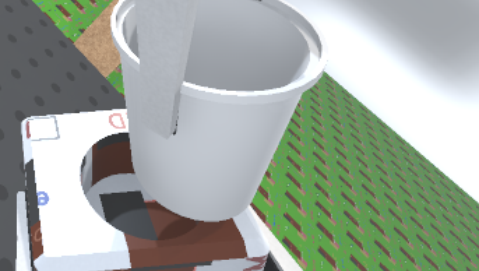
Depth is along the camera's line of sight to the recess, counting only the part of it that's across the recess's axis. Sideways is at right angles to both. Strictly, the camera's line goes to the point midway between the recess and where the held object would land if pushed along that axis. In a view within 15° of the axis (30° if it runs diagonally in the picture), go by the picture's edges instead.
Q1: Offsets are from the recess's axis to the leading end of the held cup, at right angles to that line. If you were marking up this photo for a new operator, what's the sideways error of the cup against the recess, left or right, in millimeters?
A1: Right, 11.4 mm

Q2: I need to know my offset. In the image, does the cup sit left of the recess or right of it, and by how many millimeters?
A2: Right of it, 11.4 mm

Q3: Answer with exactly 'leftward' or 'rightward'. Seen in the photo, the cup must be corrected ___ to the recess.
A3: leftward

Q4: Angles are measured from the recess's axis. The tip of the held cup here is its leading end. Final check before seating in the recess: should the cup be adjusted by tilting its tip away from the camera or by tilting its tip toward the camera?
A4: It should be adjusted by tilting its tip 2° toward the camera.

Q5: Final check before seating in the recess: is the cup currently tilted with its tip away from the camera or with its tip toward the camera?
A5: It is tilted with its tip 2° away from the camera.

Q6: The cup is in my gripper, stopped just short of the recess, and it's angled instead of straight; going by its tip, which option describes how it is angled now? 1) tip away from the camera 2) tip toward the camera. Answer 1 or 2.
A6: 1

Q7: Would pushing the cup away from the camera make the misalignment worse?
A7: Yes

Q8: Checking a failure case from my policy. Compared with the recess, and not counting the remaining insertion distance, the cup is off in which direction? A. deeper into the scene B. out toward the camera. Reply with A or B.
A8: A

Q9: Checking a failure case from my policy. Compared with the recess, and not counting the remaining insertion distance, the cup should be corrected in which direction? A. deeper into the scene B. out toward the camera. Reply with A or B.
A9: B
